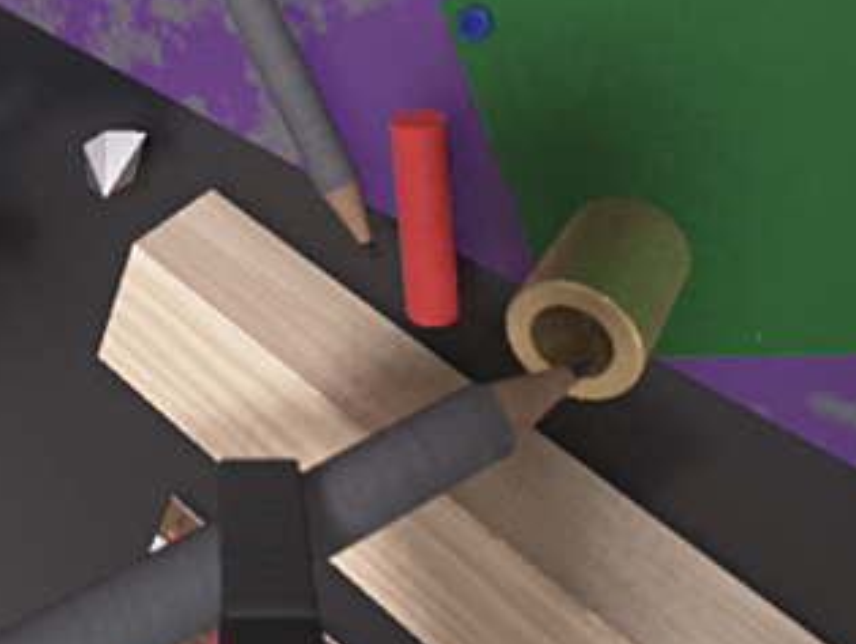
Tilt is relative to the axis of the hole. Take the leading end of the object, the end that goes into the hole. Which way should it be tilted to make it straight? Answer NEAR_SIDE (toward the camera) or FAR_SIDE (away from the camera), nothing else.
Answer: FAR_SIDE
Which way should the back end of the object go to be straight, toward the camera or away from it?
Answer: Toward the camera, by 13°.
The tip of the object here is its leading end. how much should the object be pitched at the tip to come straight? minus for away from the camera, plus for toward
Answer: -13°
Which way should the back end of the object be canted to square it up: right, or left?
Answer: It should be canted right.
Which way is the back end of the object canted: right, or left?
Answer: It's canted left.
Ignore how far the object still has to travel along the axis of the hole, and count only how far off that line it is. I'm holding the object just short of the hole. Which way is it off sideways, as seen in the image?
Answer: Right.
